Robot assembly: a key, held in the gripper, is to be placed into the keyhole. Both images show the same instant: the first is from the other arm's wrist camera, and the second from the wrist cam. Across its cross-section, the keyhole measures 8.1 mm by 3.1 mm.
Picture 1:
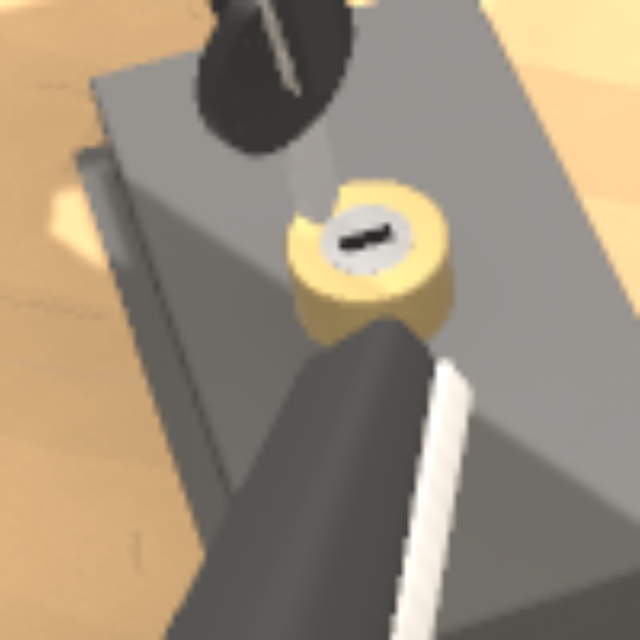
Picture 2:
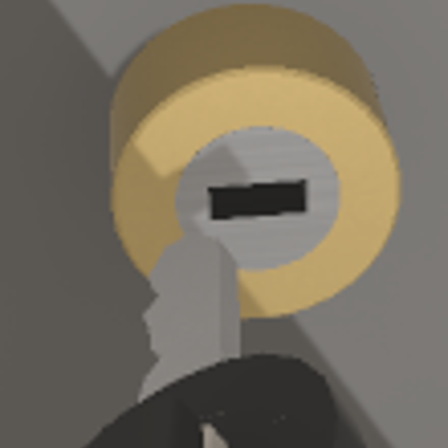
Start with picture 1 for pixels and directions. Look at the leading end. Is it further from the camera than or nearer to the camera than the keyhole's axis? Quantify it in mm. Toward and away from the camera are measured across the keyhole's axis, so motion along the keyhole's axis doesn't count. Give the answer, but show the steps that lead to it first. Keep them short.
Picture 1: leading end at [319, 218], keyhole at [366, 239]
Picture 2: leading end at [187, 252], keyhole at [258, 200]
Let g be the gap along the axis, d the offset away from picture 1's camera, and s the offset to the right in picture 1
s ≈ -6.2 mm
In picture 1 it looks 3.9 mm out along the axis: 0.67 g + 0.74 d + 0.01 s = 3.9
In picture 2 it looks 3.1 mm out along the axis: 0.51 g - 0.83 d + 0.24 s = 3.1
Solving: g = 7.2 mm, d = -1.1 mm
Answer: 1.1 mm nearer

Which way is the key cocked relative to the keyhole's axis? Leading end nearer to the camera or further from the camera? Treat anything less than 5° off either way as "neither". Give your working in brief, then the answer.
Leading end at [319, 218]
30 mm back along its center line: [279, 71]
If it were straight, that would be at [292, 65]
The difference has a component of 3.9 px nearer to the camera
At about 5.33 px/mm, that's 3.9 / 5.33 = 0.7 mm
Its back end leans asin(0.7 / 30) = 1° that way, so its leading end points further from the camera
Answer: neither

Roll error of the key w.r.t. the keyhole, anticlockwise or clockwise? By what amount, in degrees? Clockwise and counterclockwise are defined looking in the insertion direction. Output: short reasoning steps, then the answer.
Across its leading end, its midline runs from [313, 223] to [324, 213]
Matched to the keyhole, that would run from [311, 221] to [327, 216]
So it's rolled about 30° anticlockwise
Answer: 30° anticlockwise

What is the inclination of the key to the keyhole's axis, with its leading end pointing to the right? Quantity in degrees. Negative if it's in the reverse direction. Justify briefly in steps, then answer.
Leading end at [319, 218]
30 mm back along its center line: [279, 71]
If it were straight, that would be at [292, 65]
The difference has a component of 13.5 px to the left
At about 7.65 px/mm, that's 13.5 / 7.65 = 1.8 mm
Its back end leans asin(1.8 / 30) = 3° that way, so its leading end points to the right
Answer: 3
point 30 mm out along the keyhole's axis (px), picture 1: [343, 91]
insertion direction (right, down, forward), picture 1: [0.01, 0.59, 0.81]
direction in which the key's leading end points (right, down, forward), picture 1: [0.06, 0.56, 0.83]
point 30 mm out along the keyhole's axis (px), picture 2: [297, 417]
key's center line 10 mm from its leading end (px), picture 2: [186, 325]
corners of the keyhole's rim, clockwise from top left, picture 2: [208, 187], [306, 179], [307, 212], [210, 220]
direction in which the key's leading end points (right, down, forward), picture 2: [0.00, -0.56, 0.83]
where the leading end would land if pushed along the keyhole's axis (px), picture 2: [182, 207]
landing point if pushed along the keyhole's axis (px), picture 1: [325, 251]
